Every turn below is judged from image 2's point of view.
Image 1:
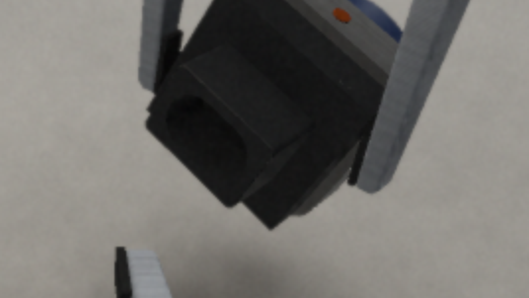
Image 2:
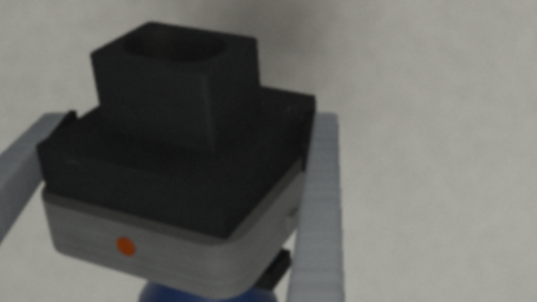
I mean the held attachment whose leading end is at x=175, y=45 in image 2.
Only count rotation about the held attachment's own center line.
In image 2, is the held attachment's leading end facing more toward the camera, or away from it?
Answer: toward
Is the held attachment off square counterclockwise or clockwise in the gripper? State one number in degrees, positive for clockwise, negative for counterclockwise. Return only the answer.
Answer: 21
